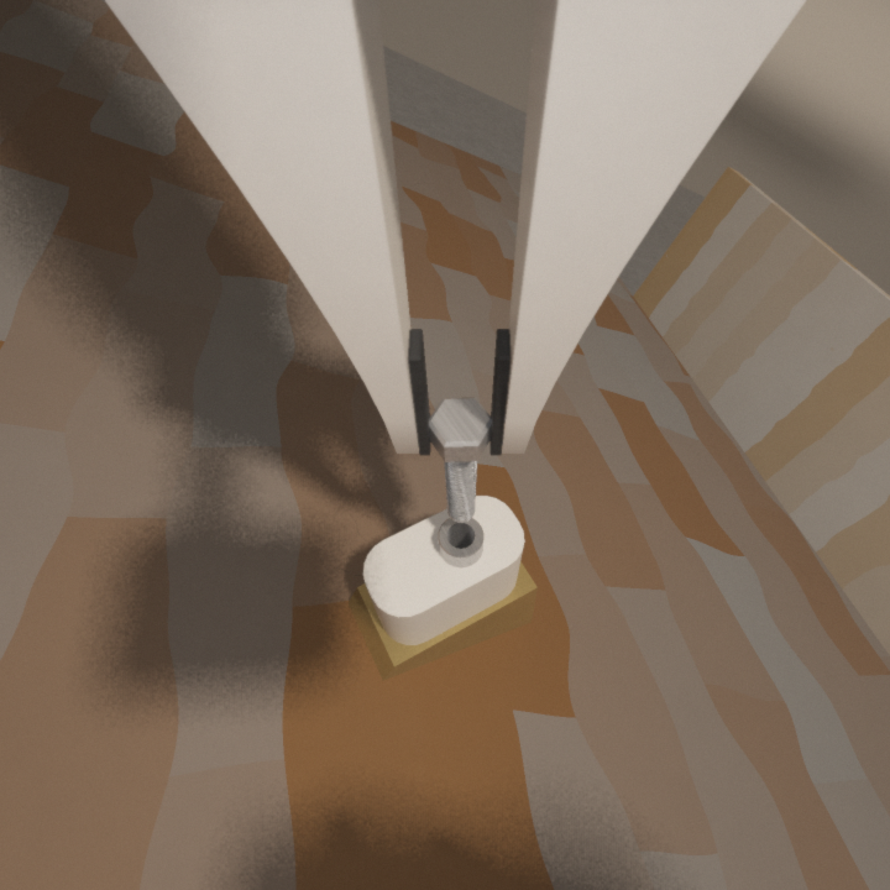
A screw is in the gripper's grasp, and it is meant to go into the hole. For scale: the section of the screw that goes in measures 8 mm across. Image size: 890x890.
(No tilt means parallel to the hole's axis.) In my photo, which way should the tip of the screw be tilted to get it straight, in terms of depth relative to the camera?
Toward the camera

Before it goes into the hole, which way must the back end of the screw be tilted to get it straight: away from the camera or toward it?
The back end must be tilted 2° away from the camera.

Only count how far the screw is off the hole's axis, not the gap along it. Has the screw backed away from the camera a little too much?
Yes
